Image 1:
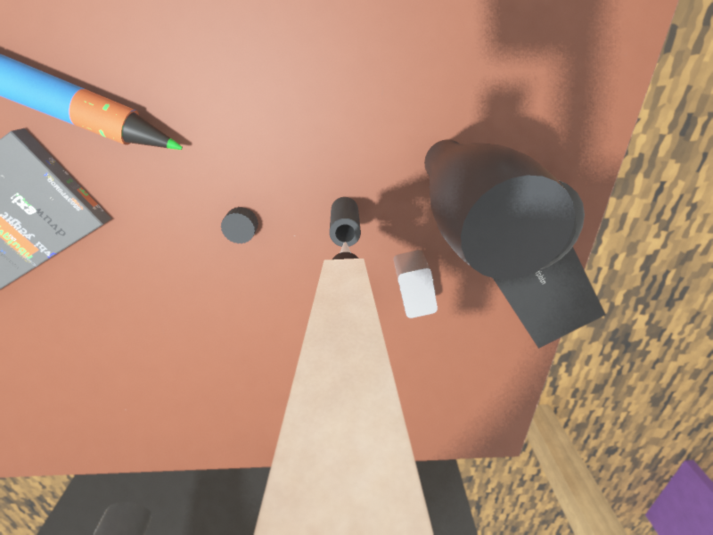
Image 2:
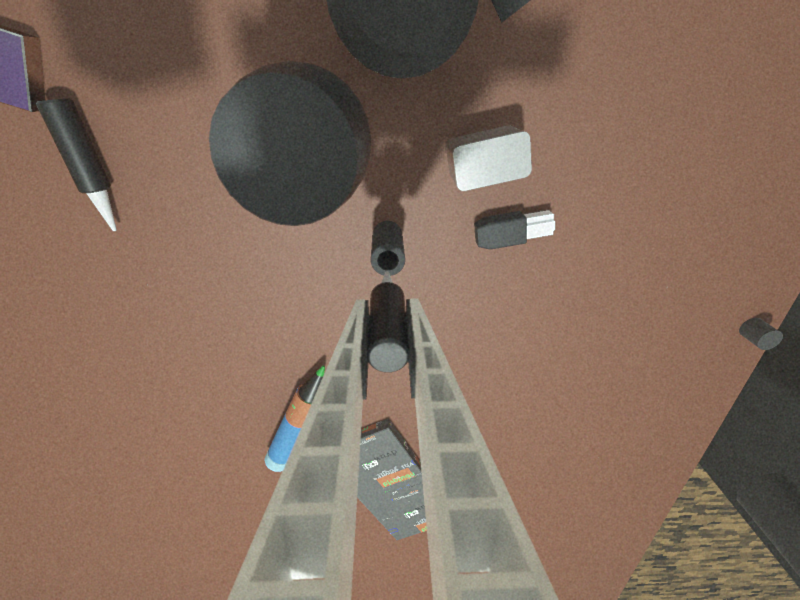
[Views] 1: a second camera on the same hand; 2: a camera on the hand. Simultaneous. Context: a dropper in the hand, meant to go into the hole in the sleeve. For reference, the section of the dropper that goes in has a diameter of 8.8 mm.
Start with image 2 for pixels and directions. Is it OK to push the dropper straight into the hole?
Yes. It's lined up and straight, so push it straight in.
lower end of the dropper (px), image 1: (345, 243)
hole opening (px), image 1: (345, 233)
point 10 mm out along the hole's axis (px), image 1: (345, 241)
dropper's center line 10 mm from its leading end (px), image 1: (345, 253)
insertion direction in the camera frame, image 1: [-0.04, -0.50, 0.87]
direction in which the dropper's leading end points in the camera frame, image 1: [-0.04, -0.50, 0.87]
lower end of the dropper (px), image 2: (387, 273)
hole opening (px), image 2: (388, 260)
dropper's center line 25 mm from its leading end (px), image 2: (387, 300)
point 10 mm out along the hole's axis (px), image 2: (388, 269)
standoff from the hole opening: 13.9 mm
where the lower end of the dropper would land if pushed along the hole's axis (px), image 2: (386, 260)
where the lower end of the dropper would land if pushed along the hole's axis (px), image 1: (345, 232)
